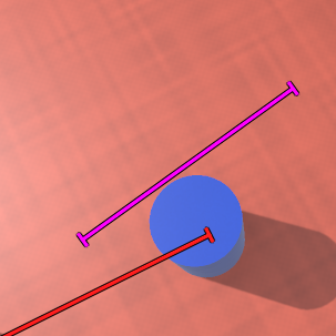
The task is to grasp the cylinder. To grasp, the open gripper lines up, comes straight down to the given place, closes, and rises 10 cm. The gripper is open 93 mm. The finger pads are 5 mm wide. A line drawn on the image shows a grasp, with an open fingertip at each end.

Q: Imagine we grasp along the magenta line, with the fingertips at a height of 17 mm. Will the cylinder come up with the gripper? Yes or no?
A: No
